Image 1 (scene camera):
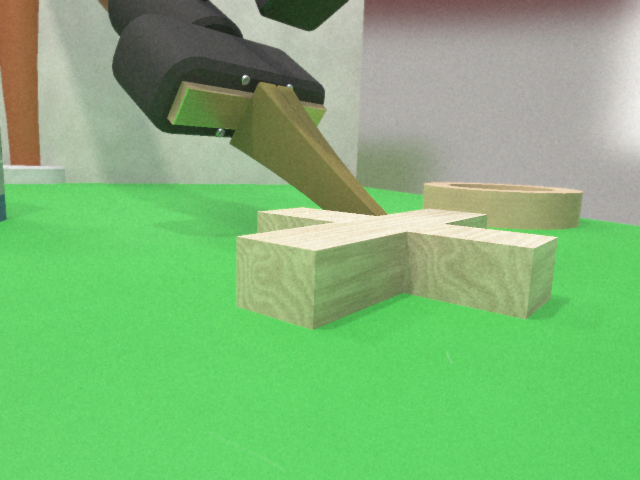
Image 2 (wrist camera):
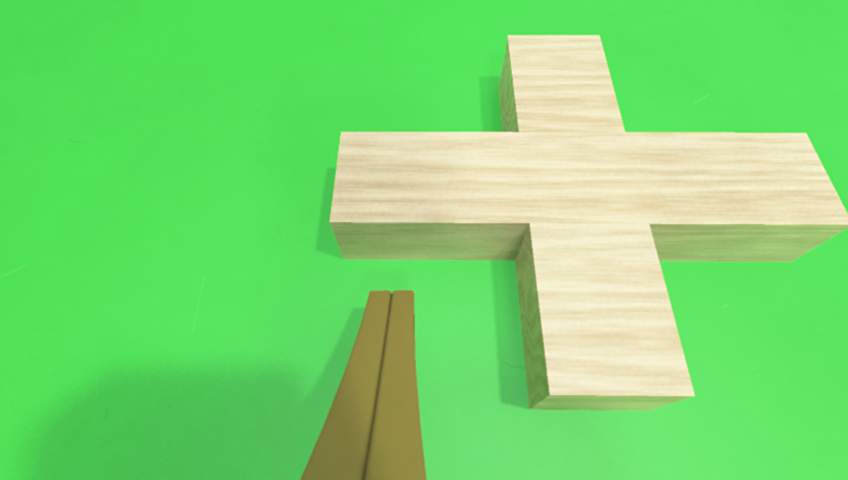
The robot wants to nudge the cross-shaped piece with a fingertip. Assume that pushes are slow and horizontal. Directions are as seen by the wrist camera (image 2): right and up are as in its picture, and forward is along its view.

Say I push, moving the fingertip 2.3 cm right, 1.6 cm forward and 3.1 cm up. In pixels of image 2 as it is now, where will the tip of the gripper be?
(480, 193)

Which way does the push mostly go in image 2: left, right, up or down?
up

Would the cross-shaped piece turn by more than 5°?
Yes
